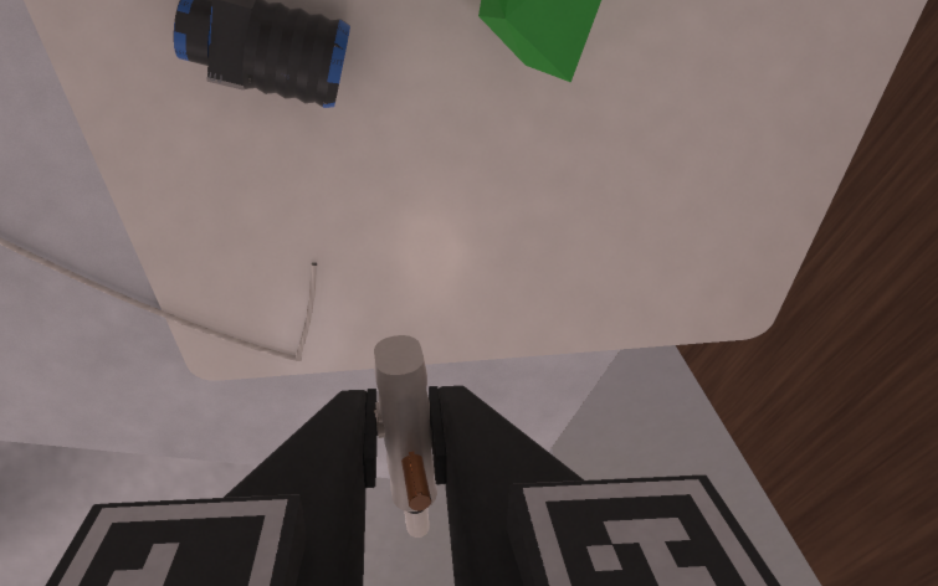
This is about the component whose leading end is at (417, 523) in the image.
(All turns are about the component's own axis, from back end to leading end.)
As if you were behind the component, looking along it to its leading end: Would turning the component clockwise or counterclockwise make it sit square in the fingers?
Clockwise
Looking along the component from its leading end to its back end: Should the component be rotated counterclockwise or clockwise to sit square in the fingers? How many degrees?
Counterclockwise, 6°
